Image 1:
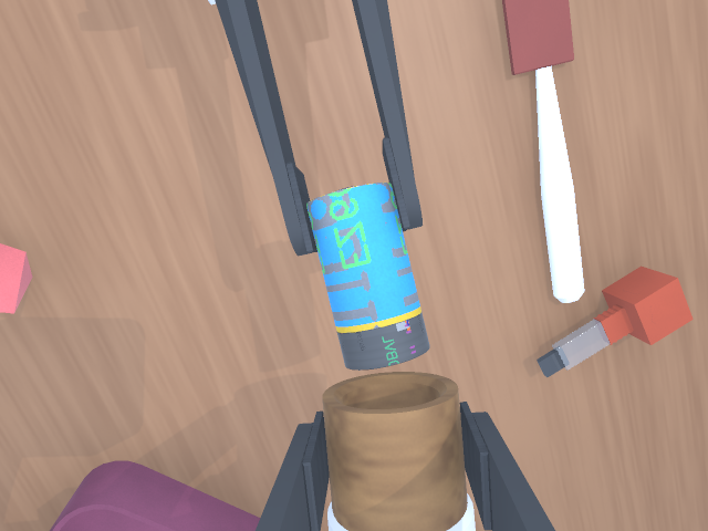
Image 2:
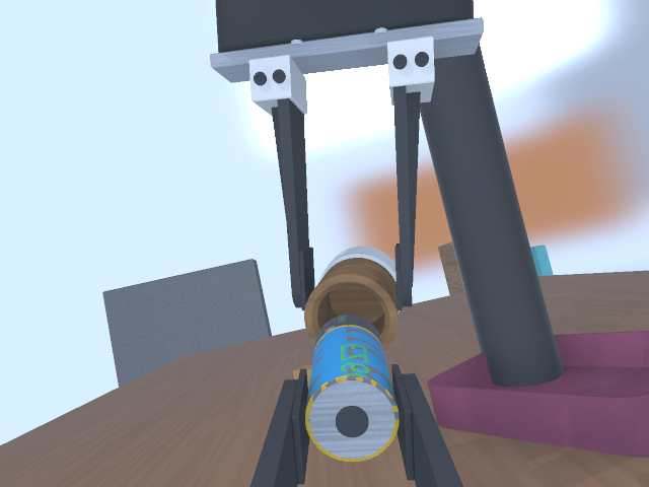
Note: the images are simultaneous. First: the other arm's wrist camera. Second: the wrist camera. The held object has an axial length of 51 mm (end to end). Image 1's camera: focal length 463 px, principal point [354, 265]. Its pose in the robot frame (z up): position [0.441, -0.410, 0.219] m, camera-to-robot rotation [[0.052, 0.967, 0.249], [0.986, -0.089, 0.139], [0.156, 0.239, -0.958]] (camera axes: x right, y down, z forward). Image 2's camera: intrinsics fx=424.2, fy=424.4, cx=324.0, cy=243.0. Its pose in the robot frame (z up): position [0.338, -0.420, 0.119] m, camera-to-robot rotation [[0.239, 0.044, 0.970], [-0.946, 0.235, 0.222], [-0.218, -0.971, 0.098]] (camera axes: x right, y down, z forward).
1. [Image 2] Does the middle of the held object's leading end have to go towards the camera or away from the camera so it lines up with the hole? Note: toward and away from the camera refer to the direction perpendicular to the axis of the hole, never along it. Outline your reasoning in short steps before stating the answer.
Image 2: tip at [348, 346], hole at [350, 320]
Image 1: tip at [387, 356], hole at [389, 389]
Let g be the gap along the axis, d the offset away from image 2's camera, and s the offset to the right in image 2
s ≈ 2.6 mm
In image 2 it looks 9.7 mm out along the axis: 0.37 g + 0.93 d - 0.02 s = 9.7
In image 1 it looks 9.6 mm out along the axis: 0.96 g + 0.27 d + 0.11 s = 9.6
Solving: g = 7.6 mm, d = 7.5 mm
So: towards
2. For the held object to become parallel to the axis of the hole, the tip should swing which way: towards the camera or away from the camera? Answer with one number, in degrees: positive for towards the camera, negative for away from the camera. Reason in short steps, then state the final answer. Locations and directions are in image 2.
Tip at [348, 346]
50 mm back along its center line: [351, 420]
If it were straight, that would be at [325, 420]
The difference has a component of 8.6 px towards the camera
At about 3.23 px/mm, that's 8.6 / 3.23 = 2.7 mm
Its tail end leans asin(2.7 / 50) = 3° that way, so its tip points away from the camera
So: +3
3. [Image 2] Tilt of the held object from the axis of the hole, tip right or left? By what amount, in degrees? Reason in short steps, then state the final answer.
Tip at [348, 346]
50 mm back along its center line: [351, 420]
If it were straight, that would be at [325, 420]
The difference has a component of 25.5 px right
At about 3.68 px/mm, that's 25.5 / 3.68 = 6.9 mm
Its tail end leans asin(6.9 / 50) = 8° that way, so its tip points left
So: left, 8°
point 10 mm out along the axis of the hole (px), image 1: [386, 354]
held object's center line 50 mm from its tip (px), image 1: [348, 193]
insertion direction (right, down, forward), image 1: [0.09, 1.00, 0.03]
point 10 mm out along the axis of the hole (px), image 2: [346, 329]
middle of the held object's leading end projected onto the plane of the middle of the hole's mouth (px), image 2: [350, 338]
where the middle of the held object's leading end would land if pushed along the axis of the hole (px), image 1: [389, 381]
